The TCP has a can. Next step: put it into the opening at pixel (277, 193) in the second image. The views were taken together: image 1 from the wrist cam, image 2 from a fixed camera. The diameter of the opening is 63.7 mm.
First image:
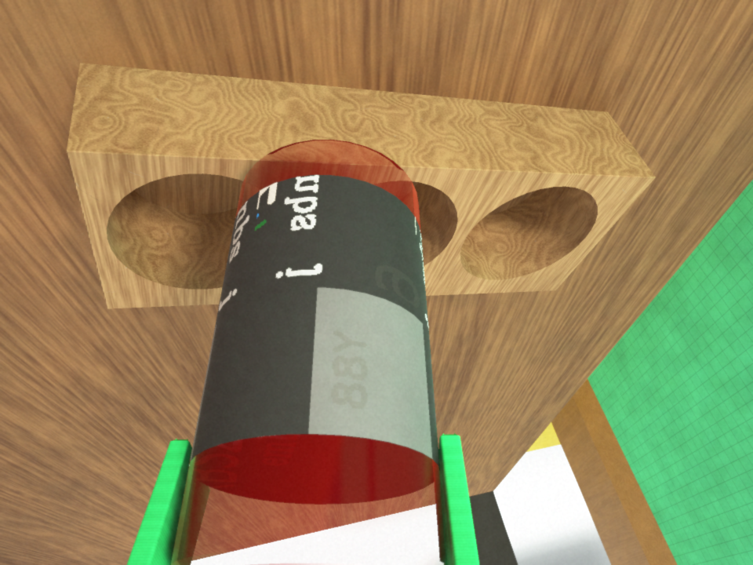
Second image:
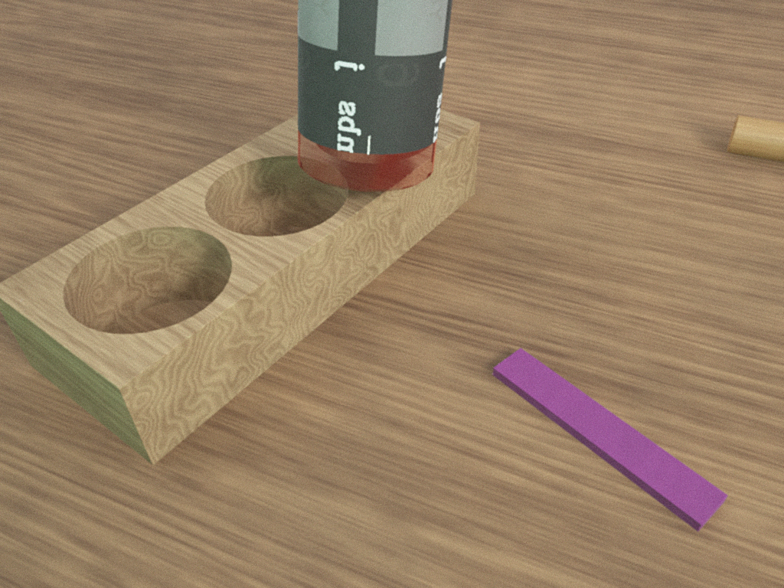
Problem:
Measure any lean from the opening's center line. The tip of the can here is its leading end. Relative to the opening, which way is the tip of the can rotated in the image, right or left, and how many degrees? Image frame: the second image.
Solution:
Left, 6.7 degrees
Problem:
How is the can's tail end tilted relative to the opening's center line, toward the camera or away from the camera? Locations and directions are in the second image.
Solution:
away
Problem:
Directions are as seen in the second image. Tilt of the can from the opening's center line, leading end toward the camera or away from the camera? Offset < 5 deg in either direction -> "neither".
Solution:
toward
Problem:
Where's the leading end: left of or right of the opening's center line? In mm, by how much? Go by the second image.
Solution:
right, 40.3 mm
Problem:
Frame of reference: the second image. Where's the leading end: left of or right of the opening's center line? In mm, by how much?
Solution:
right, 40.3 mm
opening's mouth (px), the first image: (382, 238)
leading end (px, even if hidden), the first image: (330, 205)
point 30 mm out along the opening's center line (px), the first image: (400, 298)
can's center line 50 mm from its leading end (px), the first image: (323, 333)
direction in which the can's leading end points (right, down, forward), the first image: [-0.01, -0.82, 0.57]
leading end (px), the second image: (365, 166)
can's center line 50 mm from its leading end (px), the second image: (372, 49)
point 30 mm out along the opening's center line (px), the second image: (267, 132)
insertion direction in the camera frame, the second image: [0.02, 0.74, 0.67]
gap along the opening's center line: 9.4 mm
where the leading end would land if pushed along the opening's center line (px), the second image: (366, 184)
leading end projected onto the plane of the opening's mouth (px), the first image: (325, 186)
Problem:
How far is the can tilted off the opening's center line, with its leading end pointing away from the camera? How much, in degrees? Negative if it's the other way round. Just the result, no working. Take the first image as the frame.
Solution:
2.6
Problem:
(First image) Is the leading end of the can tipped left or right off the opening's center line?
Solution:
right
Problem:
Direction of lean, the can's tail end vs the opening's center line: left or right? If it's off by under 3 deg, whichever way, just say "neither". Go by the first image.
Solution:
left
